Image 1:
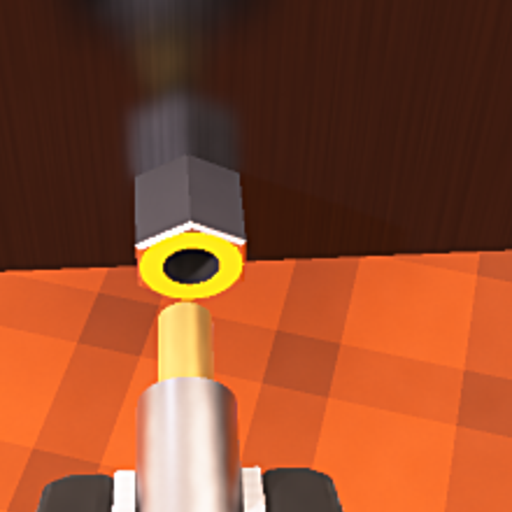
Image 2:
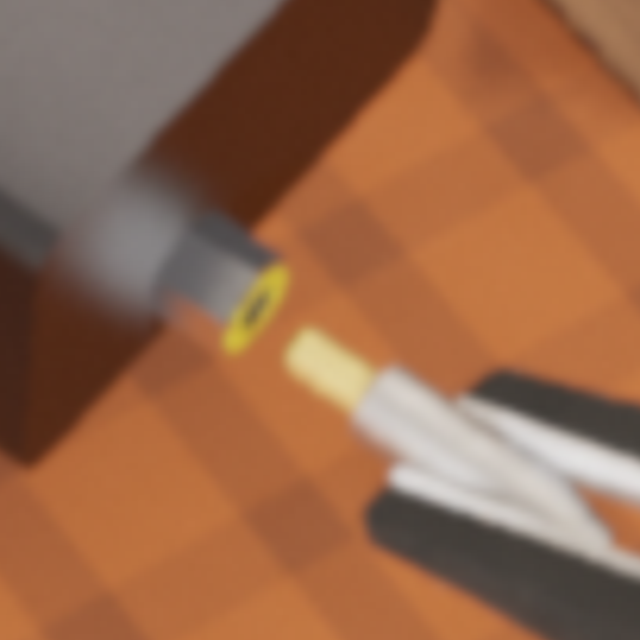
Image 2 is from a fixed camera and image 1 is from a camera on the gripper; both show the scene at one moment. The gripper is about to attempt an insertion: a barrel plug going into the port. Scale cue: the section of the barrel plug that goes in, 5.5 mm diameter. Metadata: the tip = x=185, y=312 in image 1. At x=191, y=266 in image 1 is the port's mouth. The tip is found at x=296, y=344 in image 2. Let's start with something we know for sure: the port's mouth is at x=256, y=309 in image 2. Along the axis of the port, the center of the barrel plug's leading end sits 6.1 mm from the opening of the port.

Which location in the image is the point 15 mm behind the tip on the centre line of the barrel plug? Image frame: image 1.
x=187, y=442
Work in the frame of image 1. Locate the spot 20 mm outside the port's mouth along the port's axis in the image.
x=200, y=430
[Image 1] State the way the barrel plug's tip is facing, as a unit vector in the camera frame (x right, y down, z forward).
[-0.05, -0.72, 0.70]
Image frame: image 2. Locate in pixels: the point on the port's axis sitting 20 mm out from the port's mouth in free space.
x=403, y=408
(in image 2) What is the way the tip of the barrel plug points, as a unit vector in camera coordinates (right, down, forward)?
[-0.76, -0.53, 0.38]
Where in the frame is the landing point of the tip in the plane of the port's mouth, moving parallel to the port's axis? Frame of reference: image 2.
x=251, y=314
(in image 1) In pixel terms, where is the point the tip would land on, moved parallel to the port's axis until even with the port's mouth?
x=182, y=266
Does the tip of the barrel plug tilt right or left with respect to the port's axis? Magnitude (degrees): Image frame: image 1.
Right, 1°
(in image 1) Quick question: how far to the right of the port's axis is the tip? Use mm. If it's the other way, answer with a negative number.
-1
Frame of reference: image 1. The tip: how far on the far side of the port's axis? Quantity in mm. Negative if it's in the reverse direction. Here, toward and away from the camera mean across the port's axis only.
0
